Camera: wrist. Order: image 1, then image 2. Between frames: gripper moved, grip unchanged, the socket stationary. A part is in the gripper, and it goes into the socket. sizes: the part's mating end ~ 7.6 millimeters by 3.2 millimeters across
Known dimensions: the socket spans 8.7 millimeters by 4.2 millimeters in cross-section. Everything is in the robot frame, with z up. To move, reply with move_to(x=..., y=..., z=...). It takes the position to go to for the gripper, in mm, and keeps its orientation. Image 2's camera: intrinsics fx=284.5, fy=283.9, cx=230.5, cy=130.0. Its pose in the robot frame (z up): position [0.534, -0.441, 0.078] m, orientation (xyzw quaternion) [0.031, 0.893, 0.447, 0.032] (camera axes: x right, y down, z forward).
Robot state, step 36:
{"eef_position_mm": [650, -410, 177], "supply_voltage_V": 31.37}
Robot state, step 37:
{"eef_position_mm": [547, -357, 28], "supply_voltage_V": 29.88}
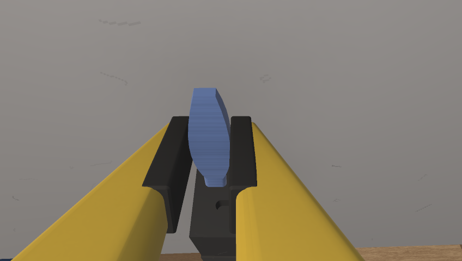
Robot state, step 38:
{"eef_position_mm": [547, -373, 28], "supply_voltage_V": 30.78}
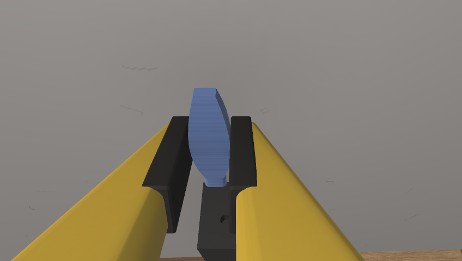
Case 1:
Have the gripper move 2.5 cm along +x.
move_to(x=572, y=-373, z=28)
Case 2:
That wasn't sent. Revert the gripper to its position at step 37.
move_to(x=547, y=-357, z=28)
